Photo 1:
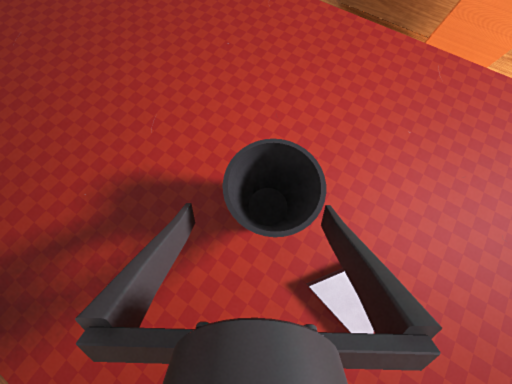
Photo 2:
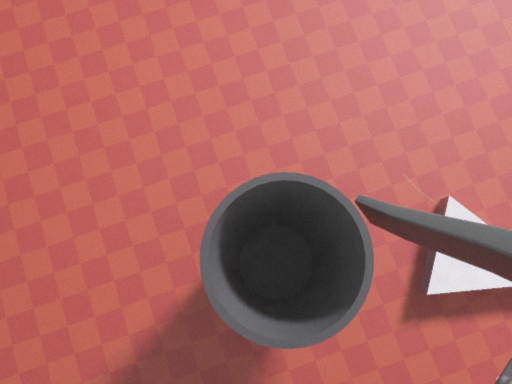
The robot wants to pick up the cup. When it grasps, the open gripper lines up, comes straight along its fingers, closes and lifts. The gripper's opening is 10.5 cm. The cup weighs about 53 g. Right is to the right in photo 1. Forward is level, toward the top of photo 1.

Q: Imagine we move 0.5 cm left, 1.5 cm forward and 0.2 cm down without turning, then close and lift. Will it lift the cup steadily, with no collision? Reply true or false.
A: true

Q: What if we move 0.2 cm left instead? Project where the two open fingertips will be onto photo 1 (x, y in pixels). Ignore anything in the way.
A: (190, 213) and (319, 215)

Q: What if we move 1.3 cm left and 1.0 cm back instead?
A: (176, 226) and (308, 228)

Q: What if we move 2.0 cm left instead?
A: (169, 213) and (298, 215)

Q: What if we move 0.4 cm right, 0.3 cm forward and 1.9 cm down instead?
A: (205, 213) and (320, 215)

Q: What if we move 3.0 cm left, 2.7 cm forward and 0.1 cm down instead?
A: (162, 182) and (284, 184)

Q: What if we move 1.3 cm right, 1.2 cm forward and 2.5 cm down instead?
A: (217, 205) and (326, 206)
